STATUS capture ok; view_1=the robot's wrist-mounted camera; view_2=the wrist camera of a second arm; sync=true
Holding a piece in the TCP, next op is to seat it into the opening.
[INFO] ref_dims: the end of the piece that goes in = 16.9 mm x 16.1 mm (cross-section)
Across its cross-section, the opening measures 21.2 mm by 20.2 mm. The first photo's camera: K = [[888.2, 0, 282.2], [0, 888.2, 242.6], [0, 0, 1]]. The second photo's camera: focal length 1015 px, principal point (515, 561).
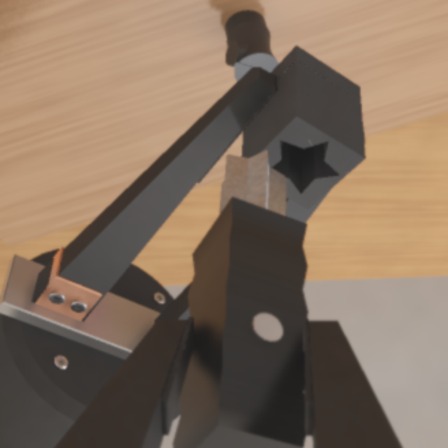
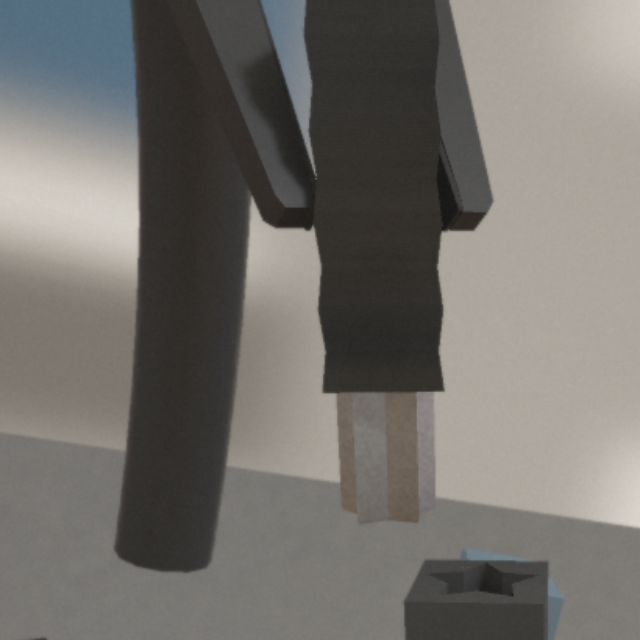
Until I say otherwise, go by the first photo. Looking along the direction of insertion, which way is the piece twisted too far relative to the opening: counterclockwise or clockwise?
counterclockwise
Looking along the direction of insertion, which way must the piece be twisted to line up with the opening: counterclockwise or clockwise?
clockwise
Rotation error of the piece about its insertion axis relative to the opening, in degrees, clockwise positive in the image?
-10
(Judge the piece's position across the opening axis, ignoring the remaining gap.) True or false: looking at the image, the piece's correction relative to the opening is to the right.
True
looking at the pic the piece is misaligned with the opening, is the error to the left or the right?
to the left
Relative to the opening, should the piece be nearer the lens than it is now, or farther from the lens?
Farther
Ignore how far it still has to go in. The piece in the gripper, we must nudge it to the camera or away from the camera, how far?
Away from the camera, 9.0 mm.
